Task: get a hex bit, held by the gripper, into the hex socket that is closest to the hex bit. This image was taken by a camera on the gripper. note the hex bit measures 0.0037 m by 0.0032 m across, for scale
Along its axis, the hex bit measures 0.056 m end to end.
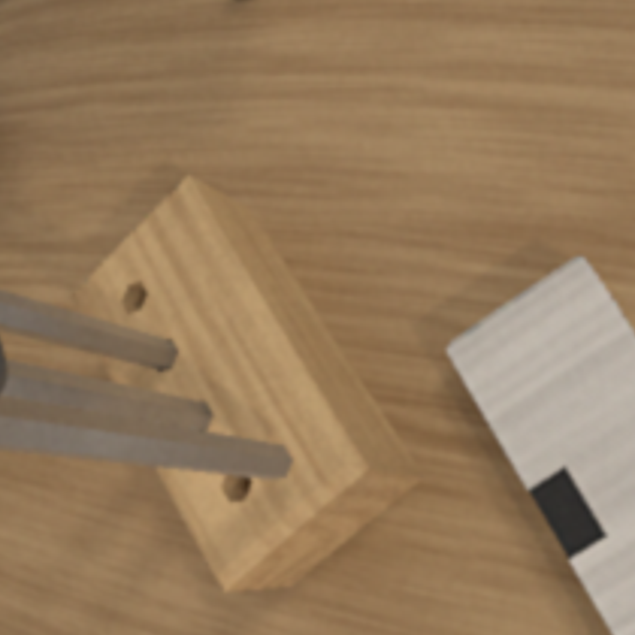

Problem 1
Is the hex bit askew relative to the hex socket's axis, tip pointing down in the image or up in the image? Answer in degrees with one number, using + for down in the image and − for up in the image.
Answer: 0
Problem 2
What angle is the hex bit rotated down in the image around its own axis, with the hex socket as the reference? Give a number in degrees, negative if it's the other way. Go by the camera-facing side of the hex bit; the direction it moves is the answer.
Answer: 0
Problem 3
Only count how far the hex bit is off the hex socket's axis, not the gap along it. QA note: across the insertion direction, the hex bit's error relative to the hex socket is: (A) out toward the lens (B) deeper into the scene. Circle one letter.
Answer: A
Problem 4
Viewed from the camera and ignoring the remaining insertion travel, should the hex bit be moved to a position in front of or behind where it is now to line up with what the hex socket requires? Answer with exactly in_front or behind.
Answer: behind
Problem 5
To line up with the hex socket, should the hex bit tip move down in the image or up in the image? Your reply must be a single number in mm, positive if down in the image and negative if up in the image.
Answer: 2.8
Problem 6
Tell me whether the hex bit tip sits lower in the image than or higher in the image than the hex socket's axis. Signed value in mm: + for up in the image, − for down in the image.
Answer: 2.8
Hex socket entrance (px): (236,484)
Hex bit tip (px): (278,462)
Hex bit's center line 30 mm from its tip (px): (67,432)
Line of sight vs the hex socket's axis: 35°
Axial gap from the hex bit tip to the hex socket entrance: 5.0 mm
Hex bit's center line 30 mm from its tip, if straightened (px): (67,432)
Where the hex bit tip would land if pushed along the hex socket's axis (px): (303,466)
